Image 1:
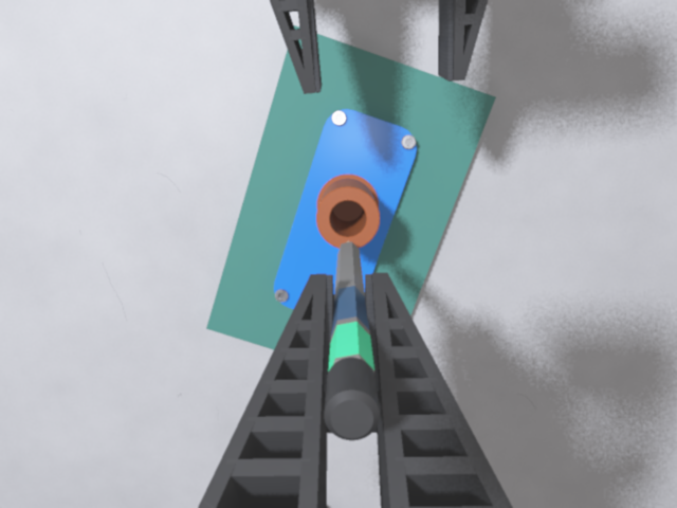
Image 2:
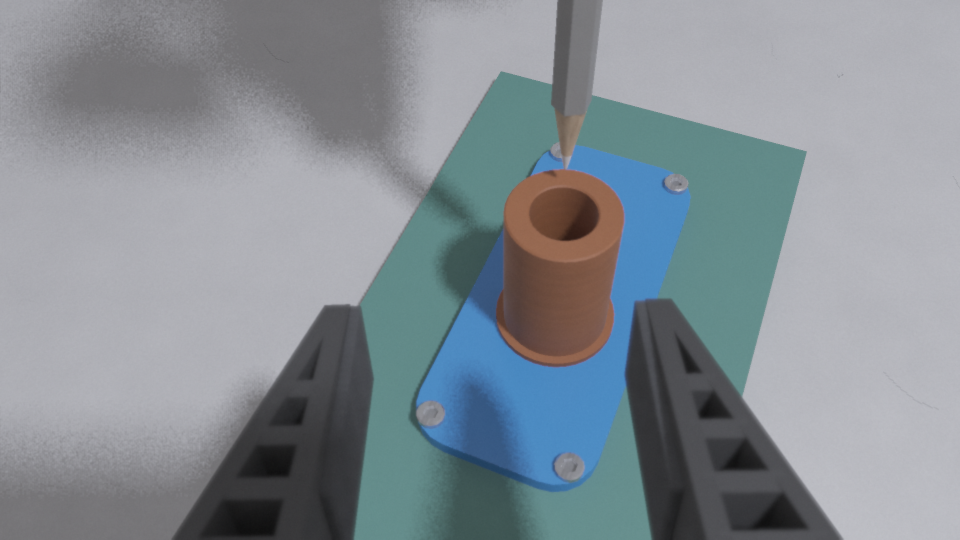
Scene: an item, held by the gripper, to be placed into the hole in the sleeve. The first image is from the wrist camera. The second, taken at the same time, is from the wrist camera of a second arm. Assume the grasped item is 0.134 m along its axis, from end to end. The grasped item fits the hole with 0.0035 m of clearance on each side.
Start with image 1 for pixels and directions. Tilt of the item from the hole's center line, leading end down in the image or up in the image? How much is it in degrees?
Down, 1 degree
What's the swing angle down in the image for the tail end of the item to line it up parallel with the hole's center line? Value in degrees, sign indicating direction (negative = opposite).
1
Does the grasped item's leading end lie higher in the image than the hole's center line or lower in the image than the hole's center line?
Lower
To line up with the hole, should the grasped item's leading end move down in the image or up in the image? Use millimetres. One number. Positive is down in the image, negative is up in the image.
-9
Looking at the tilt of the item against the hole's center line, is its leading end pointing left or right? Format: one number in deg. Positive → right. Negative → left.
0
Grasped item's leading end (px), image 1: [348, 241]
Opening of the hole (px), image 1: [348, 219]
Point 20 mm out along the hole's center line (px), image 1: [348, 227]
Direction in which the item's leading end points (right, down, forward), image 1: [0.02, -0.21, 0.98]
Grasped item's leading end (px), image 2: [565, 167]
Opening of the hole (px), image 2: [563, 212]
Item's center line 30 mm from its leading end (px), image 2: [574, 60]
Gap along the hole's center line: 5 mm
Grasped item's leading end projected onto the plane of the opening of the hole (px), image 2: [564, 182]
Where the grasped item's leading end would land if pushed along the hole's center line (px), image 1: [348, 239]
